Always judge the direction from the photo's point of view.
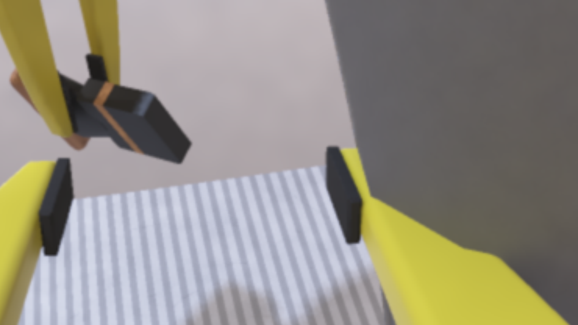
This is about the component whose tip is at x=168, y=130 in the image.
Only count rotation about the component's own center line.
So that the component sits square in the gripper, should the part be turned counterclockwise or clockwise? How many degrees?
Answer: clockwise, 28 deg
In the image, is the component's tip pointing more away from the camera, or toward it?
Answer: toward
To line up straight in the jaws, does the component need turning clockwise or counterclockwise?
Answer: clockwise
